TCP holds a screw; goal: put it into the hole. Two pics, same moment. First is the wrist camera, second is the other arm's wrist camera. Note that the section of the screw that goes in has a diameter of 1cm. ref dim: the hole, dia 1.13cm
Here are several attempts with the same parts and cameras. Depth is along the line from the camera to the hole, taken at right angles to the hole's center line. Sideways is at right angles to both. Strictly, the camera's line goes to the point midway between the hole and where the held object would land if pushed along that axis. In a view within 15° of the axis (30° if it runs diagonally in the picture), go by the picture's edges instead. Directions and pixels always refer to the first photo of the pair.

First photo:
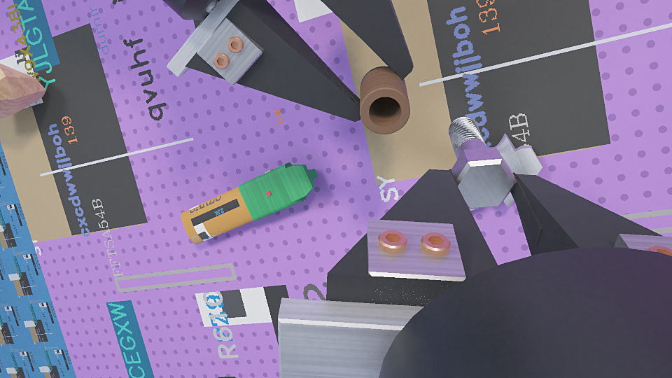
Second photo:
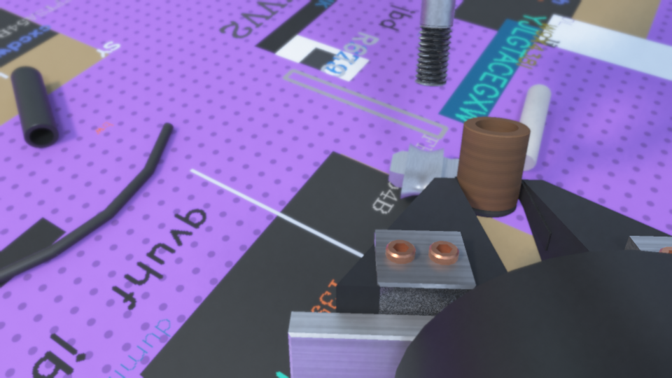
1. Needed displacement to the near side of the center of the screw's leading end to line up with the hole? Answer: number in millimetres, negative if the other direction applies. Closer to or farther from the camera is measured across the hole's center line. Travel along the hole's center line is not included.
+10.7
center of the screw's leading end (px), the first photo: (462, 129)
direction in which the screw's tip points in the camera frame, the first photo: [0.05, -0.52, 0.85]

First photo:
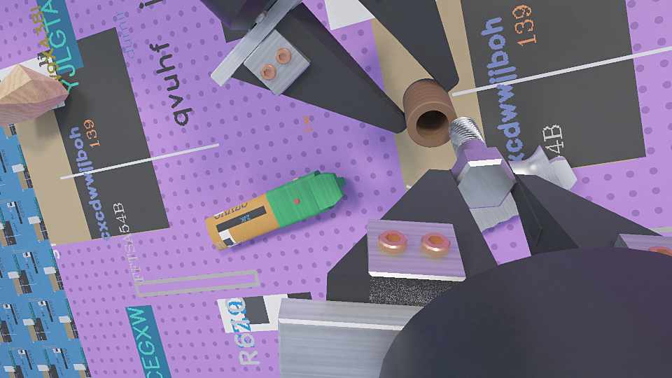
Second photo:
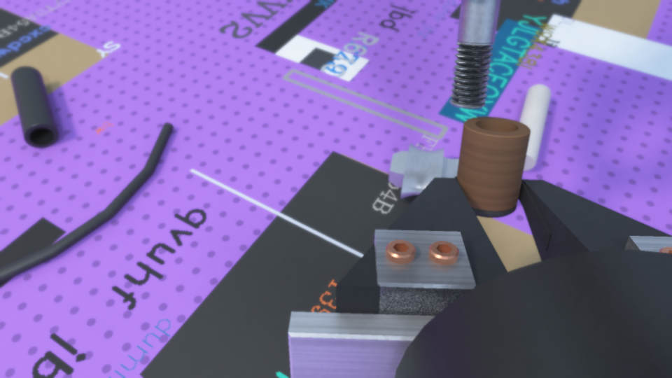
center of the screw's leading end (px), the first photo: (462, 129)
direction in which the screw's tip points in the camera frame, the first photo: [0.05, -0.52, 0.85]

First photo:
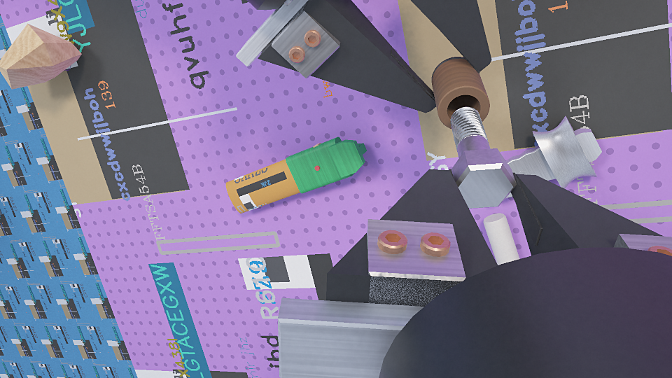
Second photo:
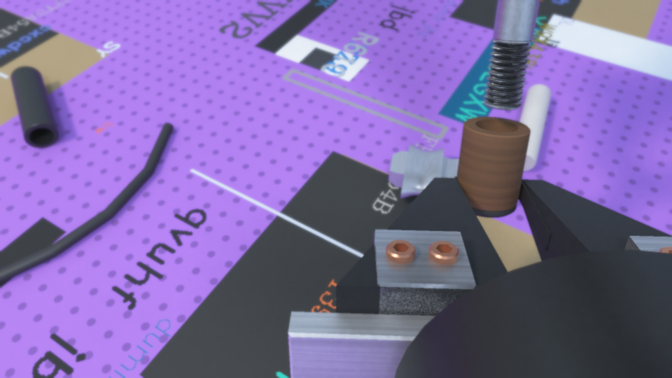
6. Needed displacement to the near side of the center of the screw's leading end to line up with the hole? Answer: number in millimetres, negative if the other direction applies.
+0.2
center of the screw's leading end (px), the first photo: (464, 118)
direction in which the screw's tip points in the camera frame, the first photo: [0.05, -0.62, 0.78]

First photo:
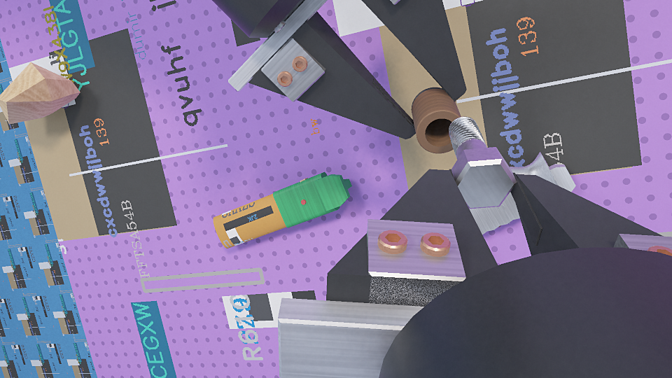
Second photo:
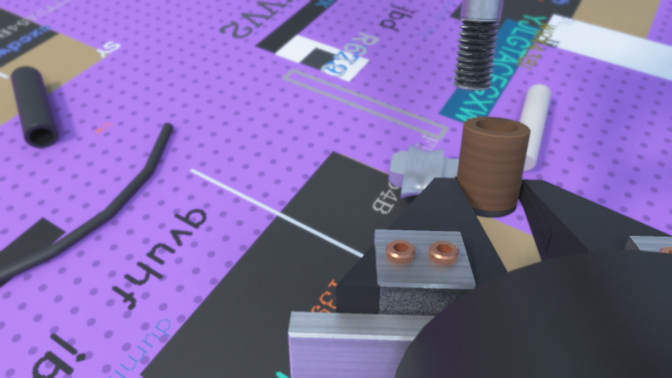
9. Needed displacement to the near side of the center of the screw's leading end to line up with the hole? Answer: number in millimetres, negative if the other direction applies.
-3.9
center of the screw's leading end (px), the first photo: (462, 129)
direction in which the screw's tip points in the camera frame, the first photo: [0.05, -0.52, 0.85]

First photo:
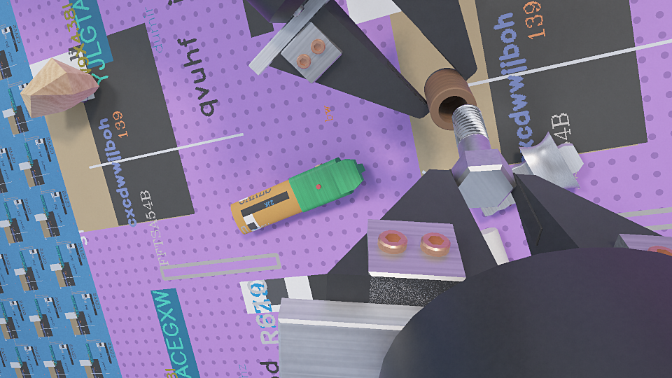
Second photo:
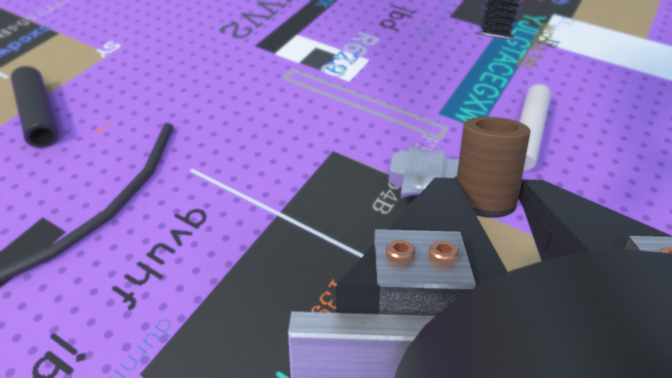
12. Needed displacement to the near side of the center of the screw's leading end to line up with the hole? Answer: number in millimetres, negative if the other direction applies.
-7.0
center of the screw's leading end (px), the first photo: (466, 116)
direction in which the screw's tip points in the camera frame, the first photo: [0.06, -0.65, 0.76]
